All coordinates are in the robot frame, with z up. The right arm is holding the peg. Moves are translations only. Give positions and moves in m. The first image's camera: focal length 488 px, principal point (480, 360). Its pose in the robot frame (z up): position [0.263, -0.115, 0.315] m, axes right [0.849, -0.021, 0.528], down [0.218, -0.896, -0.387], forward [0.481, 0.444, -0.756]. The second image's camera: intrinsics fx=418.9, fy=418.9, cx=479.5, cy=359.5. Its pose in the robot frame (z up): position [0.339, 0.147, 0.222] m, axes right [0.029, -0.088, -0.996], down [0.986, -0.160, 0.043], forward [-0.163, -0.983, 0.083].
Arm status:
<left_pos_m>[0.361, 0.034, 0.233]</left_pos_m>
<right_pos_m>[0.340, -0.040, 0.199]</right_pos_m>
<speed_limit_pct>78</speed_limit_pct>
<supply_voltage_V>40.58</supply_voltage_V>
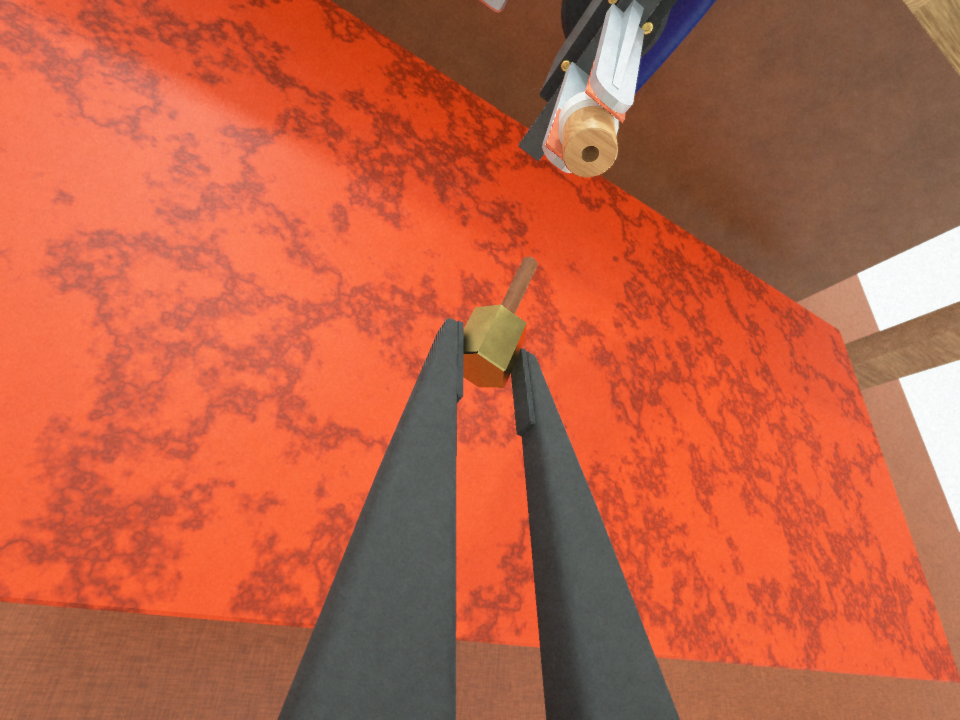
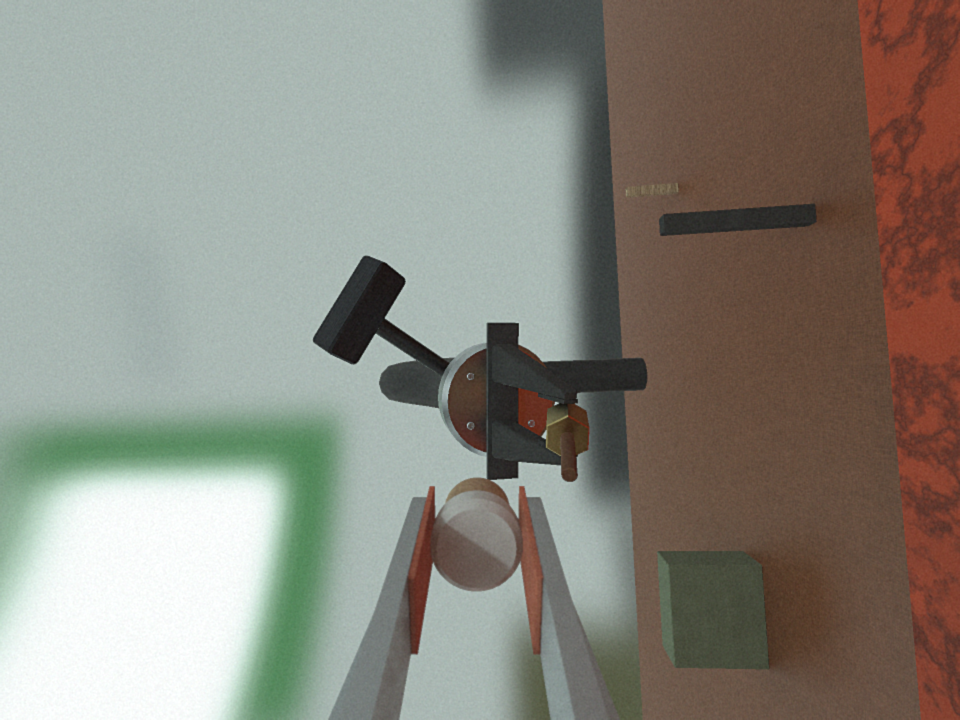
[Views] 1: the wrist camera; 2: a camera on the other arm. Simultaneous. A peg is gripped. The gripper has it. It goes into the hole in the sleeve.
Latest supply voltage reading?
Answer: 40.58 V

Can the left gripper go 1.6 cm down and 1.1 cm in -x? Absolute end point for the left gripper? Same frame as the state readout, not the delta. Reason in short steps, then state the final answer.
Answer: Now at [0.361, 0.034, 0.233]
Move by [-0.011, 0.000, -0.016]
x: 0.361 - 0.011 = 0.350
y: 0.034 + 0.000 = 0.034
z: 0.233 - 0.016 = 0.217
So: [0.350, 0.034, 0.217]
